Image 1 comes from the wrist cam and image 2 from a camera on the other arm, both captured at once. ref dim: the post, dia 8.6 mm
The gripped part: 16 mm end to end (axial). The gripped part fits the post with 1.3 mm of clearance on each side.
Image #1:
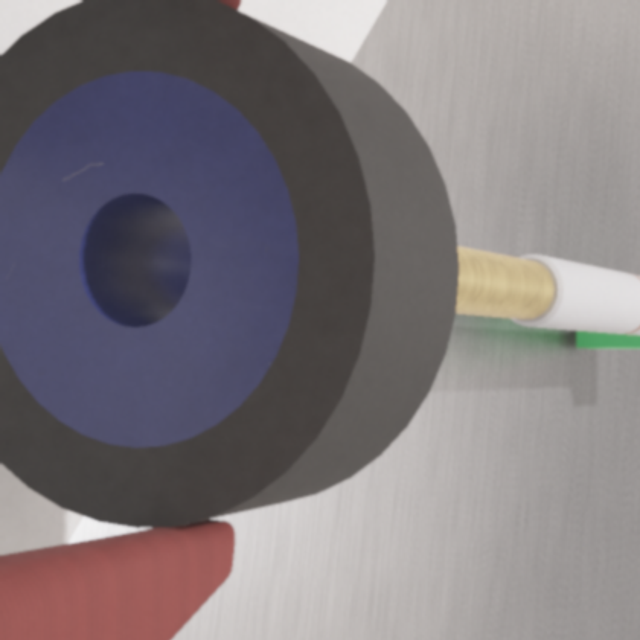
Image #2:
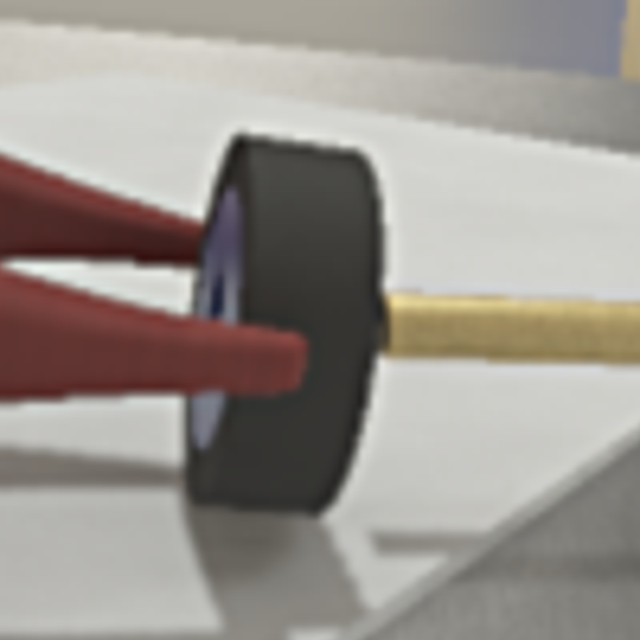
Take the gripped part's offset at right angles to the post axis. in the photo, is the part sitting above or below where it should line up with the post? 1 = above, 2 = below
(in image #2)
2
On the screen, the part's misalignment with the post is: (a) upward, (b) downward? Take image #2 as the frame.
(b) downward
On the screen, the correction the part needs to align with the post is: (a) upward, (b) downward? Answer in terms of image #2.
(a) upward
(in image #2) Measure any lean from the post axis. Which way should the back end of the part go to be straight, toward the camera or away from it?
Away from the camera, by 2°.
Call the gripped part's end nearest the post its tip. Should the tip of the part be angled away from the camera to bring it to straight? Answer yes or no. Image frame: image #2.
no
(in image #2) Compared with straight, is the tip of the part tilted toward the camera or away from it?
The tip is tilted 2° away from the camera.
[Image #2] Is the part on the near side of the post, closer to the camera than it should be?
Yes
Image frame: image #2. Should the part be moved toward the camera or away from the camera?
away from the camera
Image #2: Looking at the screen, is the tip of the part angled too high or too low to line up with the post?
Too low
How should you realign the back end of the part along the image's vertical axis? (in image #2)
Tilt it down
